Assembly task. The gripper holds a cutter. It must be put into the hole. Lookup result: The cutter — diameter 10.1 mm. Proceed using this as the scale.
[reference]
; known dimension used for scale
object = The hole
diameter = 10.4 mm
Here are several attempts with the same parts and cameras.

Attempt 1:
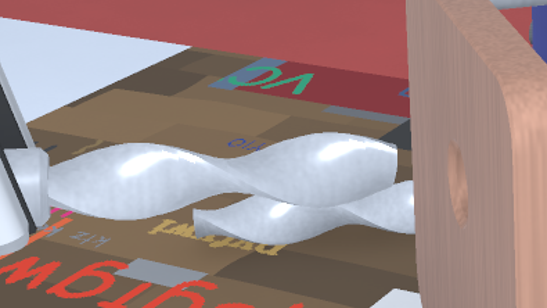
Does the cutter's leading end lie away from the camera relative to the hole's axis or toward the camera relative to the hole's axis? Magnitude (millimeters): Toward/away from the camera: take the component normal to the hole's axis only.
away, 3 mm

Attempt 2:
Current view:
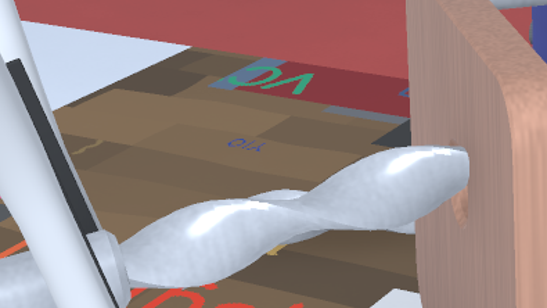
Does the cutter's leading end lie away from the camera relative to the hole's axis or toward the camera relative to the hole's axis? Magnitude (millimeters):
toward, 6 mm

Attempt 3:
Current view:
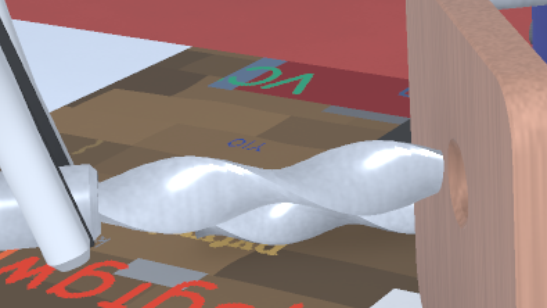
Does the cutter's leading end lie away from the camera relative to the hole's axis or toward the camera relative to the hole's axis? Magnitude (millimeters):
away, 2 mm

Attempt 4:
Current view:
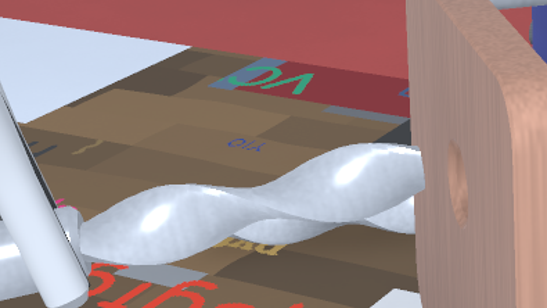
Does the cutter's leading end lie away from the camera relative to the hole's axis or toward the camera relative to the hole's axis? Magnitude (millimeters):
toward, 1 mm

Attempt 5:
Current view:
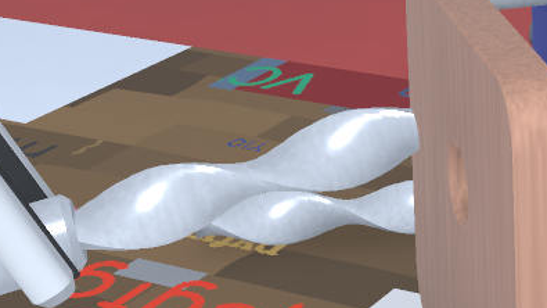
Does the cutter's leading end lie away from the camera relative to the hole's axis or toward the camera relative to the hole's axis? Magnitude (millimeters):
toward, 3 mm

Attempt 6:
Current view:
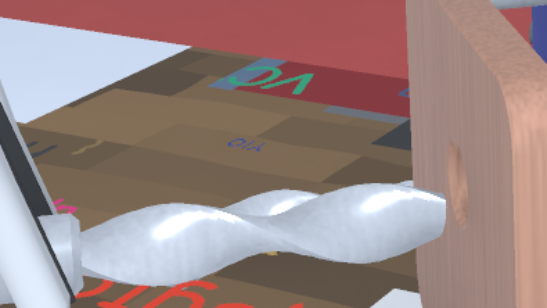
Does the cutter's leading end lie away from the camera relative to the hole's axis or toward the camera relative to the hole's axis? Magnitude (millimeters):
toward, 9 mm

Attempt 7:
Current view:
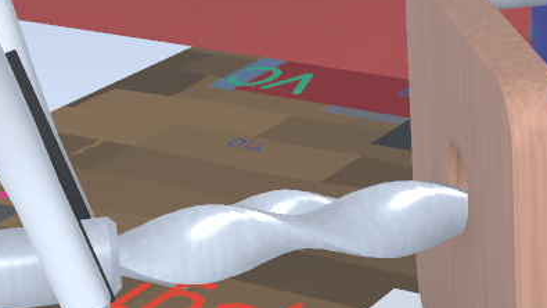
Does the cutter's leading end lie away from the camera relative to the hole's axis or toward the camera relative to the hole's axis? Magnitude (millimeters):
toward, 2 mm

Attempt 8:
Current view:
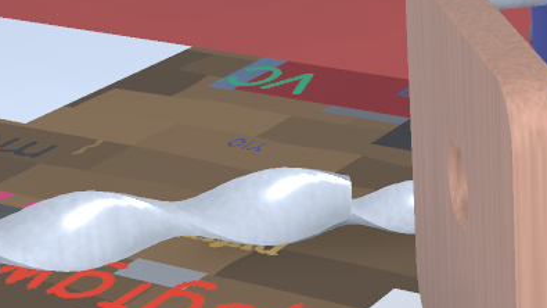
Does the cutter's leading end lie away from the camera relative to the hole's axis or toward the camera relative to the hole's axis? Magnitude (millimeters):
0 mm
